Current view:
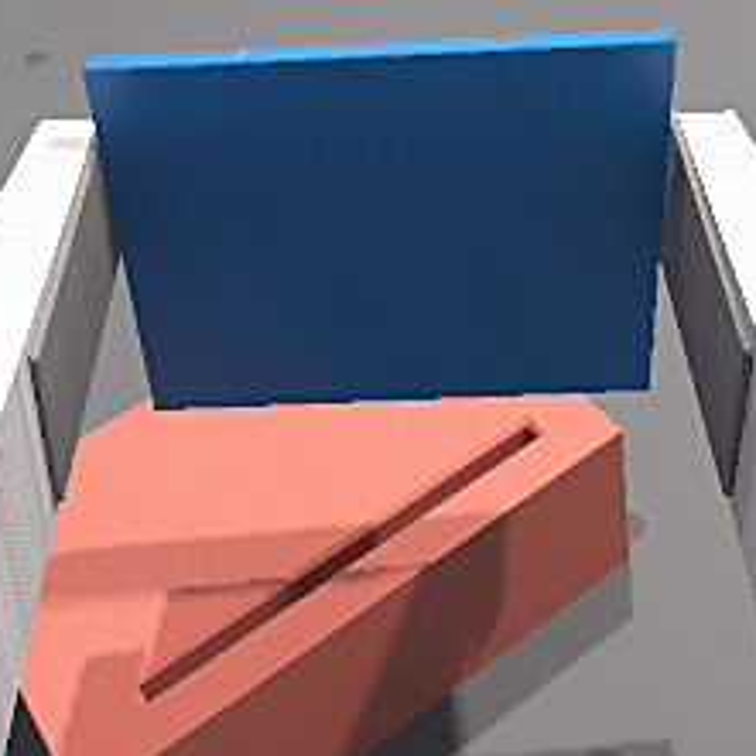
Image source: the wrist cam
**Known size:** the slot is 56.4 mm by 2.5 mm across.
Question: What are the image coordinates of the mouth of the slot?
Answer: [349, 550]
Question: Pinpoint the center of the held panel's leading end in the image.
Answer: [400, 394]
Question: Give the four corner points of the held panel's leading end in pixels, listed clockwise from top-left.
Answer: [160, 397], [643, 377], [646, 392], [157, 411]
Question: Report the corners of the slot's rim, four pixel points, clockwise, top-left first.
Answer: [136, 682], [526, 421], [538, 433], [146, 699]
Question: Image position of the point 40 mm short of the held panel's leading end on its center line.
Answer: [382, 124]
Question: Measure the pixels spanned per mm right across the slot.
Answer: 8.4
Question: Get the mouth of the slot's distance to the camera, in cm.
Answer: 18.5 cm
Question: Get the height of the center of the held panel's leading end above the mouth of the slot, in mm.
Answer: 21.6 mm
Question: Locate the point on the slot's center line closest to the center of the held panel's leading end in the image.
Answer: [323, 431]
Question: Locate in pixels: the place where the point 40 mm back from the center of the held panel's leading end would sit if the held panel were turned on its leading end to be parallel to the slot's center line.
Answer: [351, 121]
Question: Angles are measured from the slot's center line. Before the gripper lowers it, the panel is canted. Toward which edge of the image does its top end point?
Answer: Right
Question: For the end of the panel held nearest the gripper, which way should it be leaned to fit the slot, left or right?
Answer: left
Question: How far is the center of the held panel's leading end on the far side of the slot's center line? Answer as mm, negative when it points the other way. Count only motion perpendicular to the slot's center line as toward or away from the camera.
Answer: +2.8
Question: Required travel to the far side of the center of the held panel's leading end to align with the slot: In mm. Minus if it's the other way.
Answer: -2.8
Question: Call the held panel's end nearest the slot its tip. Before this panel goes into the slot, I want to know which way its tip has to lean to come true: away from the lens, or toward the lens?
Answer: Toward the lens
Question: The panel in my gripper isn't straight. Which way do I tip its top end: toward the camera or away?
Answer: Away from the camera.
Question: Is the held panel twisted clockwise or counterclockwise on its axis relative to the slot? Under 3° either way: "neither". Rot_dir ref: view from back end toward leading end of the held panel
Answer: Clockwise
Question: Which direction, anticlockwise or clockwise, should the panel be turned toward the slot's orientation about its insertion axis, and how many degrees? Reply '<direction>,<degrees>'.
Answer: anticlockwise,34
